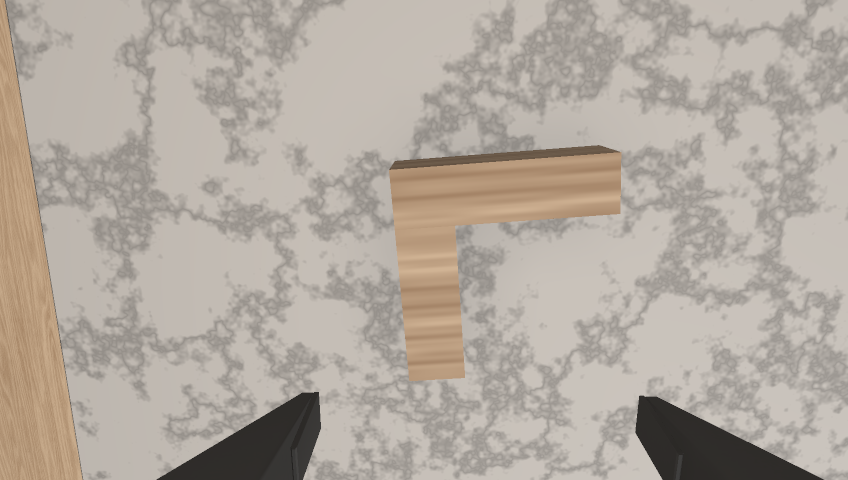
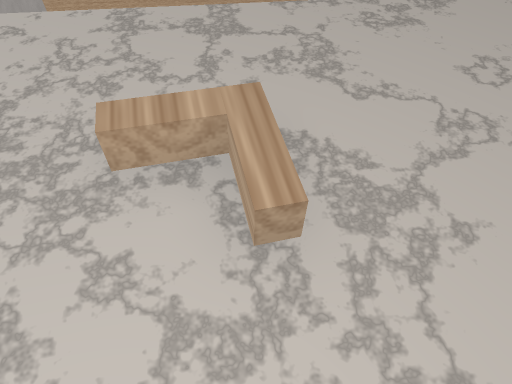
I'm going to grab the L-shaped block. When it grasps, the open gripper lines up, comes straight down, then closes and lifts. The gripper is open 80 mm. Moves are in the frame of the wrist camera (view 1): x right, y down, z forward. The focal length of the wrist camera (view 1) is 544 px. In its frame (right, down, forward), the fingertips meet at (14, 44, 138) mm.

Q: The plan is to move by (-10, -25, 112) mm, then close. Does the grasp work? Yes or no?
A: Yes
